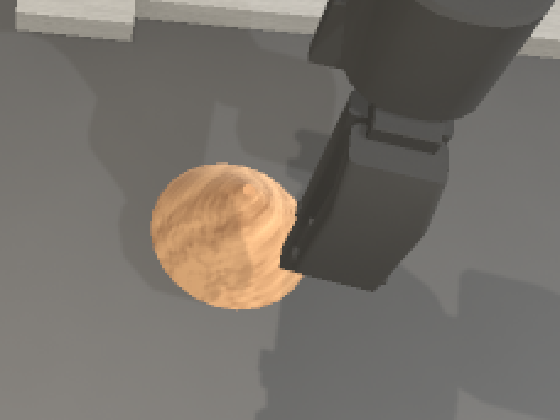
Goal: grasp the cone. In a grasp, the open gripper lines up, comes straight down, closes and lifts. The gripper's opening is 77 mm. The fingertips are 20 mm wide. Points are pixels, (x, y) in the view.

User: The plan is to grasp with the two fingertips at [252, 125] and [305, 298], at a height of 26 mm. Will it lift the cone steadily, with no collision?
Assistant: No
